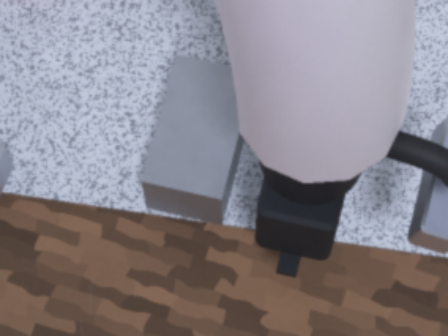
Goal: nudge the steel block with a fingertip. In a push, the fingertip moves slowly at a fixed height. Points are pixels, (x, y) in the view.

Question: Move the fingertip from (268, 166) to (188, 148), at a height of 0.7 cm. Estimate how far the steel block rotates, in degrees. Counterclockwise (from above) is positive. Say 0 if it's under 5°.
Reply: 0
